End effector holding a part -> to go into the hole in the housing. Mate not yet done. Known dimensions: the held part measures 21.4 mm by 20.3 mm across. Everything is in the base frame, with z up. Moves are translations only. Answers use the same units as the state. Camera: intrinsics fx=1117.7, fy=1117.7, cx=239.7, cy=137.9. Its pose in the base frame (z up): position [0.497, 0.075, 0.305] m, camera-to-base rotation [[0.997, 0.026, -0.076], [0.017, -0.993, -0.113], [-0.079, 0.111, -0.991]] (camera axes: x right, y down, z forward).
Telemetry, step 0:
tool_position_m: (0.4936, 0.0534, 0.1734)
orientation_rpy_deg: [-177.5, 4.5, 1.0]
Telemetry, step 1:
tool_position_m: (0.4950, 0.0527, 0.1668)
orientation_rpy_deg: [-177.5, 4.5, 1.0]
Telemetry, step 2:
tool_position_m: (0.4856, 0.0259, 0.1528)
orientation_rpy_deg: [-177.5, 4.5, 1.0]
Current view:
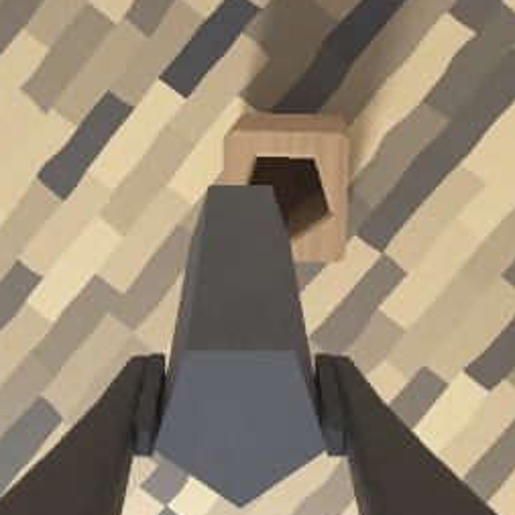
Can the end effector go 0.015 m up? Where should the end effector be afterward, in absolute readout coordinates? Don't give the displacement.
(0.4856, 0.0259, 0.1678)

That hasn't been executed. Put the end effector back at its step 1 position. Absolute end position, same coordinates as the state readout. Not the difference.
(0.4950, 0.0527, 0.1668)

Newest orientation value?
[-177.5, 4.5, 1.0]
